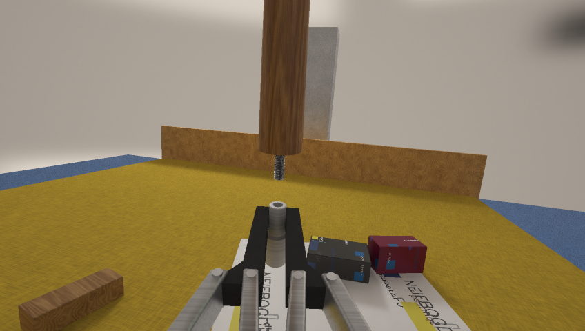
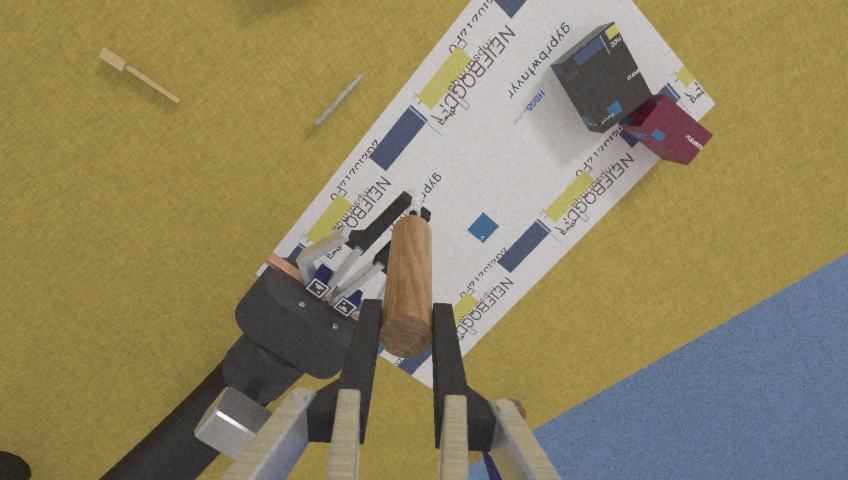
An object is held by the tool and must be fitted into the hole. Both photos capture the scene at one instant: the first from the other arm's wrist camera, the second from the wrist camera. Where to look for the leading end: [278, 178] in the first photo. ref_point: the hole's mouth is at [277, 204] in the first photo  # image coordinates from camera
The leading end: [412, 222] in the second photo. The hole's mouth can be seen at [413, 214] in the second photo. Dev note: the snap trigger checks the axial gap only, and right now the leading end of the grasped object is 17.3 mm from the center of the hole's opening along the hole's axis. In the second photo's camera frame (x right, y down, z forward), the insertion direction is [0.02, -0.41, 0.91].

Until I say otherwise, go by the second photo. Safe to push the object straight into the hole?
Yes. It's lined up and straight, so guide it straight in.
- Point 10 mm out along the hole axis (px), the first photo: [278, 190]
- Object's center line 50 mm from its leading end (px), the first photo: [282, 94]
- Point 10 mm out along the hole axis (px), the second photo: [412, 219]
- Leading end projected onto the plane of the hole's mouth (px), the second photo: [413, 214]
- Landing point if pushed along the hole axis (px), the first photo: [277, 204]
